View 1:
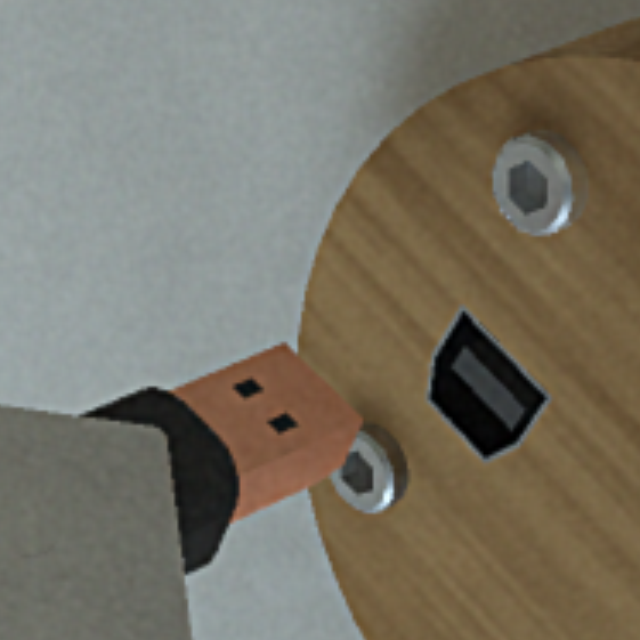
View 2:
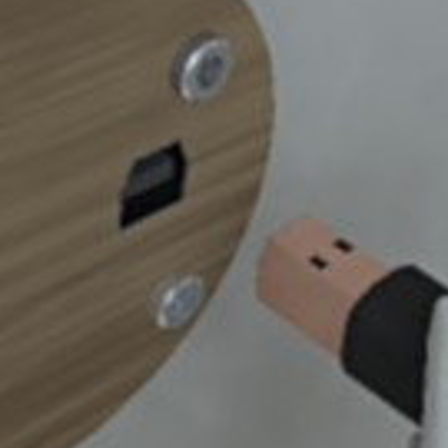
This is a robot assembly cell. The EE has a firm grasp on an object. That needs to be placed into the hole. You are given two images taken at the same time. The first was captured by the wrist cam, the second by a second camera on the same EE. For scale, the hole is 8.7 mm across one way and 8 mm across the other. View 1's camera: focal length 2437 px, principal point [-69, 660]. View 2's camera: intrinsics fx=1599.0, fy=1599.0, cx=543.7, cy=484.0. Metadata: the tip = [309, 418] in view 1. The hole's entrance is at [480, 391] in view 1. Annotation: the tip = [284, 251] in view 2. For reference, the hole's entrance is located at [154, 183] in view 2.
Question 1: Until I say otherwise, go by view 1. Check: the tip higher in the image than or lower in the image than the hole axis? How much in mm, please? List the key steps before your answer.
Tip at [309, 418], hole at [480, 391]
Gap along the axis ≈ 14.4 mm
Pushed straight in, it lands at [452, 353]
Its miss has a component of 47.0 px toward the top of the picture
Scale that way ≈ 14.24 px/mm
Offset = 47.0 / 14.24 = 3.3 mm
Answer: 3.3 mm higher

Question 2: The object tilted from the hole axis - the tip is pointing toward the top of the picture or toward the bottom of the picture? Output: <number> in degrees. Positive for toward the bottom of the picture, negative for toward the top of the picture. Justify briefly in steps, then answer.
Tip at [309, 418]
10 mm back along its center line: [201, 466]
If it were straight, that would be at [202, 466]
The difference has a component of 0.9 px toward the top of the picture
At about 15.32 px/mm, that's 0.9 / 15.32 = 0.1 mm
Its rear end leans asin(0.1 / 10) = 1° that way, so its tip points toward the bottom of the picture
Answer: +1

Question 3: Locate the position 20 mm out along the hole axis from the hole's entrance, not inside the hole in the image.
[279, 486]

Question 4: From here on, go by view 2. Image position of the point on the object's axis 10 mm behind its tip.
[360, 305]

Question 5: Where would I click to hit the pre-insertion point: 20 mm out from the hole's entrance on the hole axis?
[303, 291]

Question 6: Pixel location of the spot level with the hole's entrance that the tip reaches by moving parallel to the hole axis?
[178, 175]
